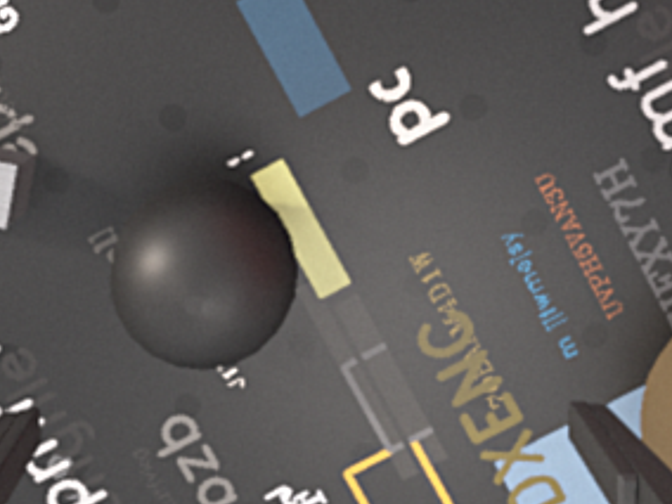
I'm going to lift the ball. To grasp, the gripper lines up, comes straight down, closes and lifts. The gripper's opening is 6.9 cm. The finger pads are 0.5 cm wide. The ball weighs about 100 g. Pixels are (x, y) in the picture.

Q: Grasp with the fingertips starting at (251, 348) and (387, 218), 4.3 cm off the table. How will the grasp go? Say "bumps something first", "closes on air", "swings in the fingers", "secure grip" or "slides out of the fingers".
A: bumps something first
